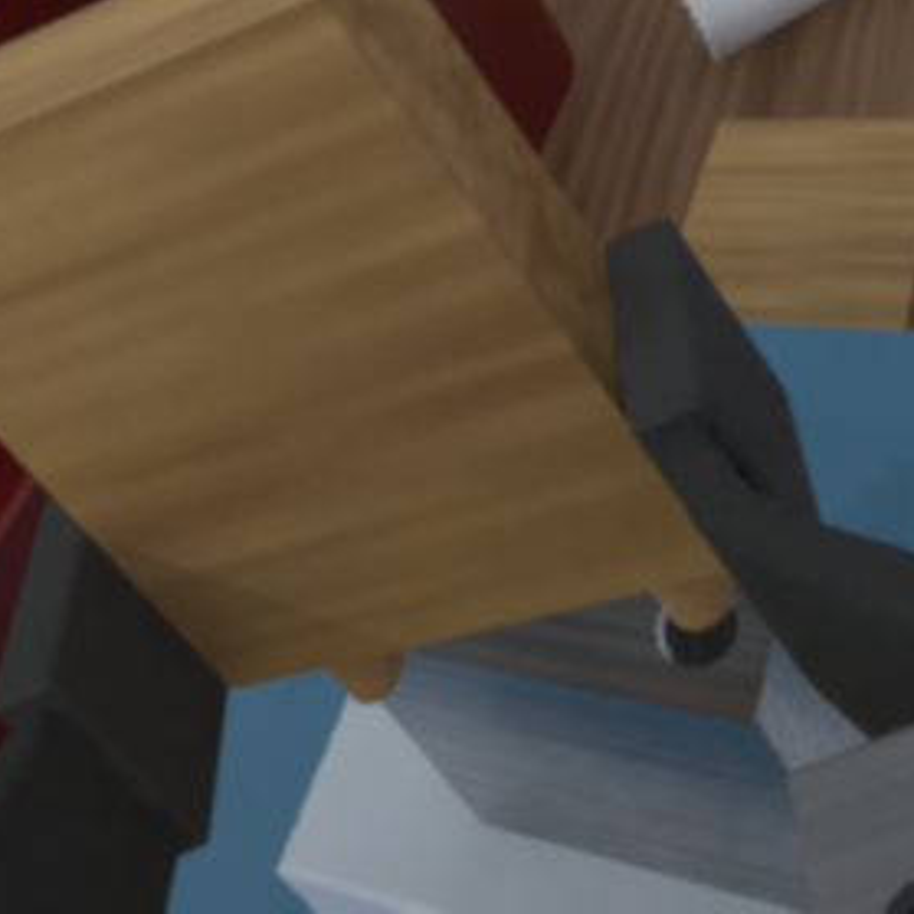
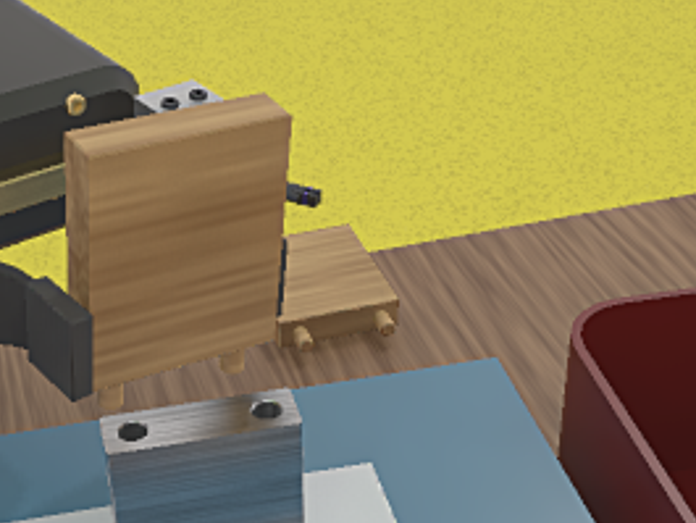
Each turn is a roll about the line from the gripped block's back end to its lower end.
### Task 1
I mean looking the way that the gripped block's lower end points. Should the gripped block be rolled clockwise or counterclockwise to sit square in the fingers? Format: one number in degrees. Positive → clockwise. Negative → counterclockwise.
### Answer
-9
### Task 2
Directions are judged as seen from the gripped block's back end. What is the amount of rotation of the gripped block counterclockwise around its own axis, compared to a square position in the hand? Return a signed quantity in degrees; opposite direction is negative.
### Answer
-9
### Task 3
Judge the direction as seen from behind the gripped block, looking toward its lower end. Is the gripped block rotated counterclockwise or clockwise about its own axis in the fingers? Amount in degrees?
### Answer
9 degrees clockwise
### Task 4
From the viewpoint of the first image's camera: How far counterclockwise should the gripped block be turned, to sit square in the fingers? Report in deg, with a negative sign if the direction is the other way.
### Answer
9
